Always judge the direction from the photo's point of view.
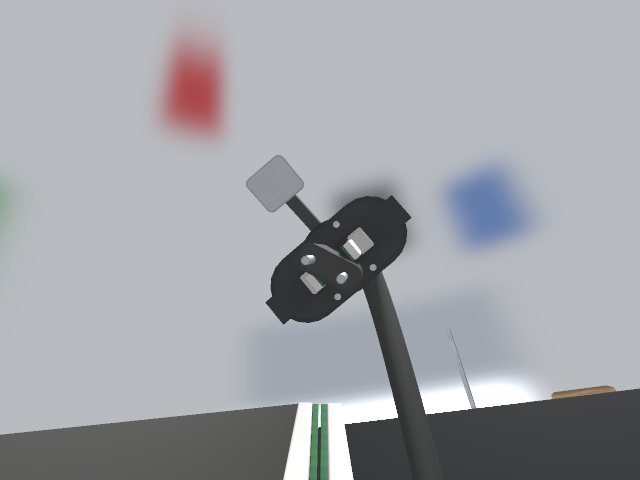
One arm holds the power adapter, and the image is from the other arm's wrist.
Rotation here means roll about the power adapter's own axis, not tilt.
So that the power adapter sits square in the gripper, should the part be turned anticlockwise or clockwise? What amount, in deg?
clockwise, 23°
